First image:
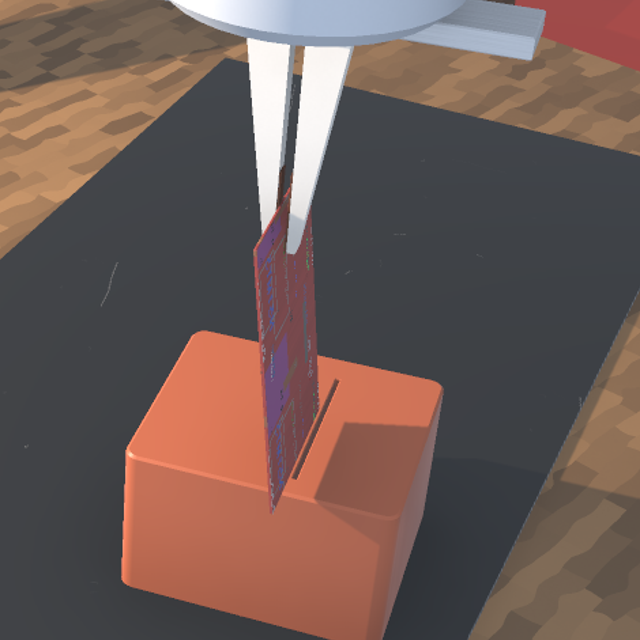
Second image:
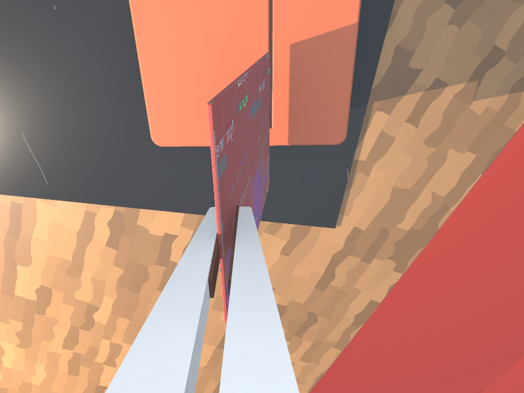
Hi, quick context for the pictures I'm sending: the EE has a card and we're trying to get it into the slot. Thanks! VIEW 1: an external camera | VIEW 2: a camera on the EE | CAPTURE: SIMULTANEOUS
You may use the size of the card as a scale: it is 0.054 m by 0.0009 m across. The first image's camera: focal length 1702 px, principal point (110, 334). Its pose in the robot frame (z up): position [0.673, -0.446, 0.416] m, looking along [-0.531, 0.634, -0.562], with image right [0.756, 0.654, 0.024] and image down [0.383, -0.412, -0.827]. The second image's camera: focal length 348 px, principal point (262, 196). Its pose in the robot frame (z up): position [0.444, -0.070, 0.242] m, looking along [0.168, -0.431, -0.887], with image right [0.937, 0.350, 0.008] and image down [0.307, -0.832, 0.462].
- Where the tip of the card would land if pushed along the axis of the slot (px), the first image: (294, 471)
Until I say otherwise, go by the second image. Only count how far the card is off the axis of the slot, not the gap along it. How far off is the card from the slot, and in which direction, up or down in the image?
24.0 mm down
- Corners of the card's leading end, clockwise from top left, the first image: (315, 411), (318, 411), (274, 511), (271, 511)
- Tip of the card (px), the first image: (295, 459)
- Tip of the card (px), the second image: (268, 123)
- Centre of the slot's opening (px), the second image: (270, 59)
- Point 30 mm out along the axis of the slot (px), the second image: (273, 70)
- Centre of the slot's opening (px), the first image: (317, 426)
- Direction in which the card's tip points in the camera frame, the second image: [0.12, -0.46, 0.88]
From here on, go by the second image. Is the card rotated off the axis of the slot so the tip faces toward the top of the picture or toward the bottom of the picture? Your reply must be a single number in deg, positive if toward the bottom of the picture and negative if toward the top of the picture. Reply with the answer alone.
0
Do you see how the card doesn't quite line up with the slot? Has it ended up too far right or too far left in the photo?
It's ended up too far left.
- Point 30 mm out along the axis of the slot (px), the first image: (326, 346)
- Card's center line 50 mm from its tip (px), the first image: (288, 315)
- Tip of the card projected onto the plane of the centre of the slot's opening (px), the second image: (268, 120)
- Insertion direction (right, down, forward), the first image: [-0.02, 0.83, 0.56]
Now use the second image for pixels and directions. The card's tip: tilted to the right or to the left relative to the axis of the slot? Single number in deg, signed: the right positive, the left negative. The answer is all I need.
8
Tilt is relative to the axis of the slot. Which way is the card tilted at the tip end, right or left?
Right
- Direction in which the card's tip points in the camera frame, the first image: [0.10, 0.85, 0.52]
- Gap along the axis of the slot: 4.4 mm
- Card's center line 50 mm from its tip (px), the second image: (249, 172)
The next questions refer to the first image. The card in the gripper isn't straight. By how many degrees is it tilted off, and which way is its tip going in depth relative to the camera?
2°, tip toward the camera
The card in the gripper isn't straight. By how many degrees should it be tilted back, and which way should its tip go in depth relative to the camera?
2°, tip away from the camera
